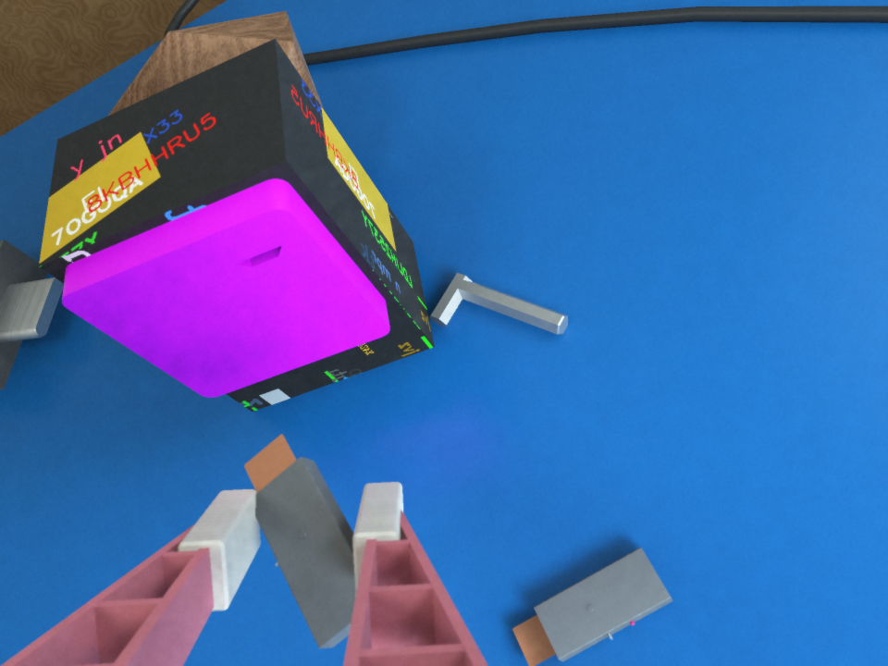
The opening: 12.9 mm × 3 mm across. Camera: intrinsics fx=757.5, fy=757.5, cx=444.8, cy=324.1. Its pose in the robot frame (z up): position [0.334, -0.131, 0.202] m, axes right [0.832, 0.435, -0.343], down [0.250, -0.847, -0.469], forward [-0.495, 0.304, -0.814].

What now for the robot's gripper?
Swing the gripped component's back end 20° to the left and 5° away from the viewer, pivoting on its leading end. Turn it 5° clockwise, as seen from its back end. Move the gripped component 1.4 mm to the right and 2.8 mm away from the viewer. Then push it straight in.
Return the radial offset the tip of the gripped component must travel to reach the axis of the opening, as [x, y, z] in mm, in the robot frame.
[-0.1, -0.1, -3.1]
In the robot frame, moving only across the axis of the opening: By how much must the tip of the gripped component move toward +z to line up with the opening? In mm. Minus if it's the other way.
-3.1
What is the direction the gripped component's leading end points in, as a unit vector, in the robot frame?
[-0.85, 0.52, 0.10]
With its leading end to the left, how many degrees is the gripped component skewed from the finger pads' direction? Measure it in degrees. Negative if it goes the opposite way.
+28
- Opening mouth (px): (261,258)
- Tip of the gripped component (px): (265,450)
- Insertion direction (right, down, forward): [-0.18, -0.82, 0.55]
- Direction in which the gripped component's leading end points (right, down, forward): [-0.52, -0.70, 0.49]
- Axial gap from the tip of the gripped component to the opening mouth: 51.5 mm
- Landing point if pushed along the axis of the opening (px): (254,251)
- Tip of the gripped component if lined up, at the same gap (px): (273,455)
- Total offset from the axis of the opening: 3.1 mm
